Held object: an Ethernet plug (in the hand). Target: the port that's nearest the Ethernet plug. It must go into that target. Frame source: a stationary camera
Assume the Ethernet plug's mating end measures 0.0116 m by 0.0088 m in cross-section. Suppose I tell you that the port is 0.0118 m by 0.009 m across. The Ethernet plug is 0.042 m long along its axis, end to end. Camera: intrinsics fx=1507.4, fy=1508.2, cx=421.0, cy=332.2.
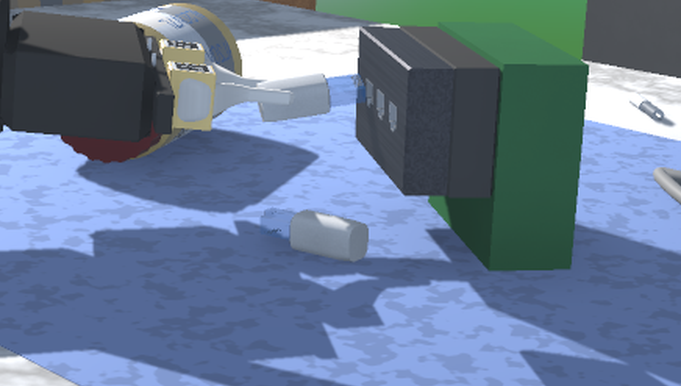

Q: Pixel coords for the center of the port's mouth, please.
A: [369, 91]
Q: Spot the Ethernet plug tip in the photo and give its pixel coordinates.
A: [362, 86]
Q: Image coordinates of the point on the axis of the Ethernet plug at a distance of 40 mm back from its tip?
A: [265, 102]
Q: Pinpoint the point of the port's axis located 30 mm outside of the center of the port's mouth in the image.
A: [295, 90]
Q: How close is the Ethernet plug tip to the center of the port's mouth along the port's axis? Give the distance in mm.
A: 1.6 mm
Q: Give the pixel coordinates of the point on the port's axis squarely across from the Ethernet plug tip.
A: [365, 91]
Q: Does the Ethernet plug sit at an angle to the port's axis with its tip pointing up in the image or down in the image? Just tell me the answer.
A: up
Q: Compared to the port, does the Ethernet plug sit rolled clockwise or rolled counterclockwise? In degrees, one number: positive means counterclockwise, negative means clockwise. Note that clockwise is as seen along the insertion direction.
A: -23
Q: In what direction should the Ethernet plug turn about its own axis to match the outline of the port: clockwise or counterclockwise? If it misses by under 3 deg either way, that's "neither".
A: counterclockwise
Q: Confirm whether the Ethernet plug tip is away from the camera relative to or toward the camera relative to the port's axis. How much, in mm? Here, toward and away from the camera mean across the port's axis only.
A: Unclear from this view: somewhere between 0.0 mm and 13.0 mm away. A closer look or another angle would help.
